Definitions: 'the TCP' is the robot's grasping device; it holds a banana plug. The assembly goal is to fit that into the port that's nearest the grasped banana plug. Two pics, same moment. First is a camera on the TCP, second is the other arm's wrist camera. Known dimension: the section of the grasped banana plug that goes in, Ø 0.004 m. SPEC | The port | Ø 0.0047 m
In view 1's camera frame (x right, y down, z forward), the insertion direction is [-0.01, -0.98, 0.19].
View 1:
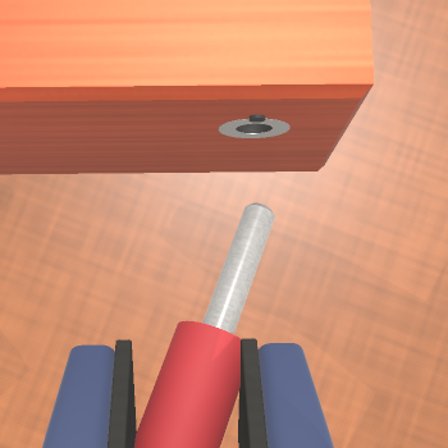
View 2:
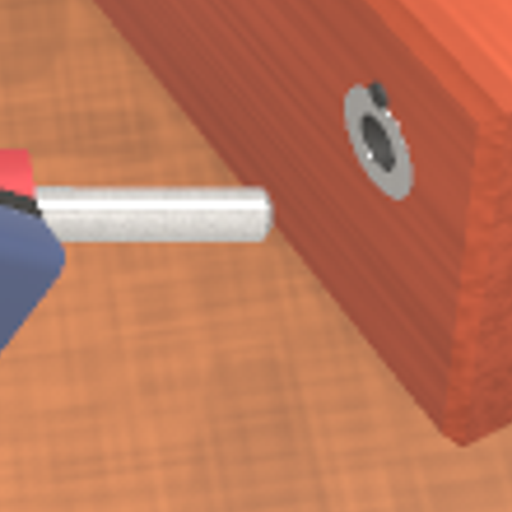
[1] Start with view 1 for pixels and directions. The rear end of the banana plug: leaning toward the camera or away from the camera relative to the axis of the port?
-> toward
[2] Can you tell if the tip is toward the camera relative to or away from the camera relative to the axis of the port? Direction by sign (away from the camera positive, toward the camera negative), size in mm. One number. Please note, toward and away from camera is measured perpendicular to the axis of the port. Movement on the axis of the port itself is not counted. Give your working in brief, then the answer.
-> View 1: tip at (261, 208), port at (254, 128)
View 2: tip at (267, 215), port at (378, 142)
Let g be the gap along the axis, d the offset away from view 1's camera, and s the offset to the right in view 1
s ≈ 0.6 mm
In view 1 it looks 10.1 mm out along the axis: 0.96 g + 0.27 d = 10.1
In view 2 it looks 1.4 mm across the axis (down is positive): 0.66 d + 0.75 s = 1.4
Solving: g = 10.1 mm, d = 1.4 mm
Answer: 1.4
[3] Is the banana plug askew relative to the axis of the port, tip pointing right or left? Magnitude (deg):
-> right, 19°
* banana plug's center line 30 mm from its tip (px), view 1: (180, 434)
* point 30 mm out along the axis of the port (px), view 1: (259, 367)
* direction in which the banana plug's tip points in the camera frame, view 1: [0.34, -0.86, 0.38]
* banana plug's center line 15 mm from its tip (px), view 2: (66, 215)
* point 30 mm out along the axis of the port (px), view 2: (20, 307)
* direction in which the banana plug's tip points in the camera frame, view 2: [0.97, -0.02, 0.24]
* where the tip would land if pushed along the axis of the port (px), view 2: (382, 161)
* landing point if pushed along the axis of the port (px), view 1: (259, 131)
